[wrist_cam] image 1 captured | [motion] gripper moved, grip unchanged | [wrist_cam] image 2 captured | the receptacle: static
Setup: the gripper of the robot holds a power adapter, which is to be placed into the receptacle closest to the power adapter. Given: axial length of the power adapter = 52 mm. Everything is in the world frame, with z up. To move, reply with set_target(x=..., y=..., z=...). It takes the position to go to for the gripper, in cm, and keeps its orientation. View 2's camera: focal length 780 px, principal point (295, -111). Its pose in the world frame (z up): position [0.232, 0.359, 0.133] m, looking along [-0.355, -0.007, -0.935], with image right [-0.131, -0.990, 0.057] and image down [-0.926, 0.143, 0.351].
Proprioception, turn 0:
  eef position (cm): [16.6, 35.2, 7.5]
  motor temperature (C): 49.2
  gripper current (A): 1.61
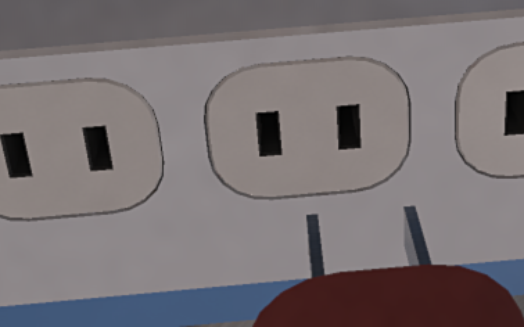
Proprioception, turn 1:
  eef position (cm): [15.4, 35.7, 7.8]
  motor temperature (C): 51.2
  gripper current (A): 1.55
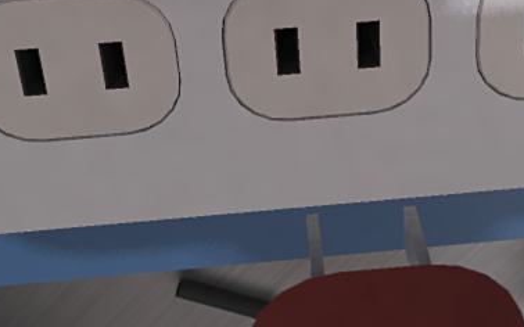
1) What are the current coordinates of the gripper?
[15.4, 35.7, 7.8]
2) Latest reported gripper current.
1.55 A
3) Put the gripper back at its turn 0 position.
set_target(x=16.6, y=35.2, z=7.5)
